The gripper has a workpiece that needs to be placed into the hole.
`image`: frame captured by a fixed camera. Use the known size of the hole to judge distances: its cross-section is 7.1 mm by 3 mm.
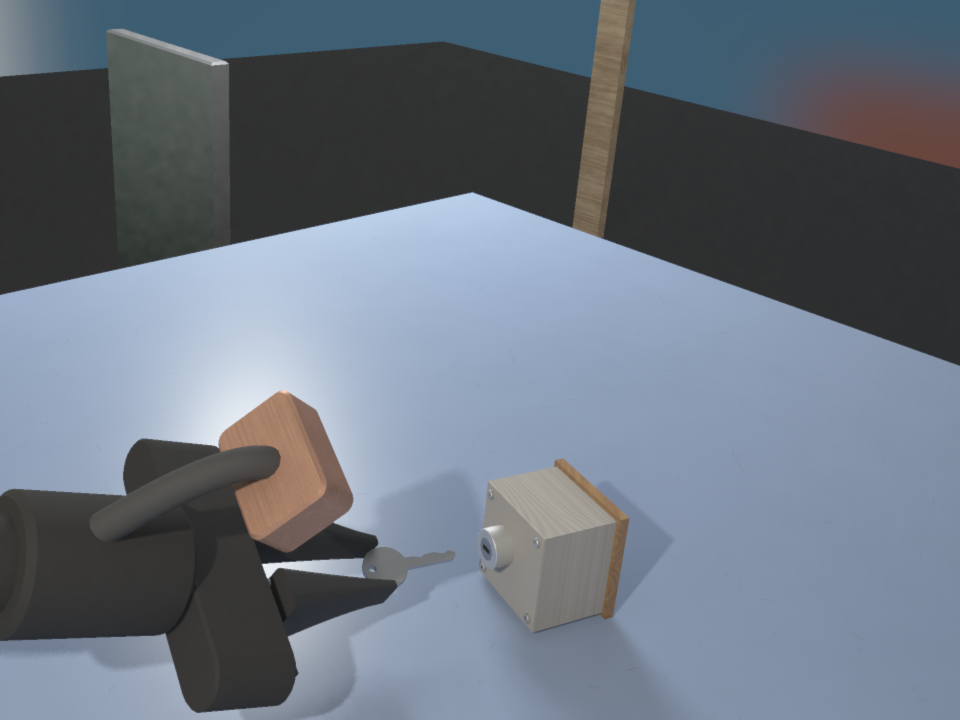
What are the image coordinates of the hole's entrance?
(486, 549)

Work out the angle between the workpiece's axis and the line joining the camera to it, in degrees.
66 degrees

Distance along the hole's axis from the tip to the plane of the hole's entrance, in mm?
18.2 mm

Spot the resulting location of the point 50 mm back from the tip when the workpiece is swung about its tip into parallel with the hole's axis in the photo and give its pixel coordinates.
(367, 574)

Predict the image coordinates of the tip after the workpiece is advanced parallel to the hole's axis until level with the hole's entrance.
(484, 547)

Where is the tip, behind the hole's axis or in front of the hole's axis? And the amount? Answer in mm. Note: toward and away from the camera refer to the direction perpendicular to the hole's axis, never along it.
behind, 1.8 mm

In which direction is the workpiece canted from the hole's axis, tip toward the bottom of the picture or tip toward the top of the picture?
down

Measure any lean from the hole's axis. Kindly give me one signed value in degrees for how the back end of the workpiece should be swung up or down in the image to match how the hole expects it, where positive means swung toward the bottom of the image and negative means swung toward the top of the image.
+2°

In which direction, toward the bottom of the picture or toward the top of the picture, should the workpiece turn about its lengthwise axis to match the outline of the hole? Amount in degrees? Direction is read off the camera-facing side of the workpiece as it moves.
Can't tell exactly from this view: somewhere between 52 degrees up and 14 degrees up. I'd look again from closer, or from another side.

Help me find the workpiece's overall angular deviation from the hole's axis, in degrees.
2 degrees
